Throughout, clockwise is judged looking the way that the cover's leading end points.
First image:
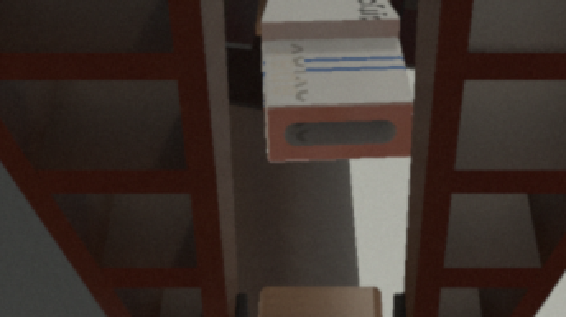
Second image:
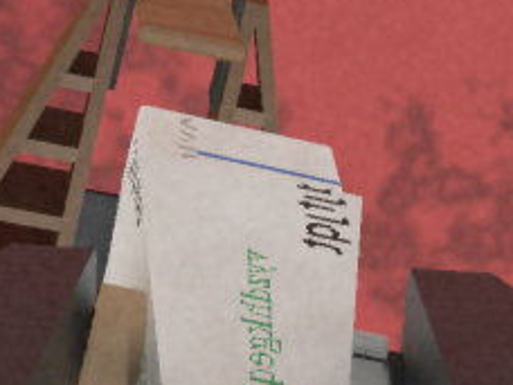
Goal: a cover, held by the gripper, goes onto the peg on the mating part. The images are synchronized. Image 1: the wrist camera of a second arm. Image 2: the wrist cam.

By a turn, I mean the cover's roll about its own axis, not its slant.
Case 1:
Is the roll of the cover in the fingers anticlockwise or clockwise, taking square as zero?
Clockwise
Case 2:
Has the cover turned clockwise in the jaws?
Yes
